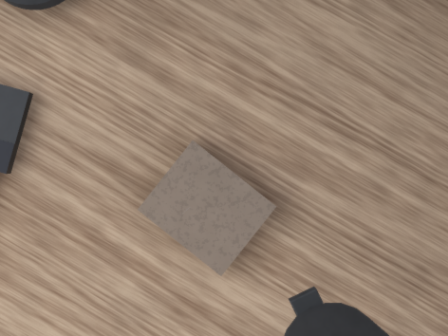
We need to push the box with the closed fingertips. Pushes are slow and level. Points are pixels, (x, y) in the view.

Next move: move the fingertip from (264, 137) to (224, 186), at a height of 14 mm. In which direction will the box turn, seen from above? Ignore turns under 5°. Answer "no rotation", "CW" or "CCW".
no rotation
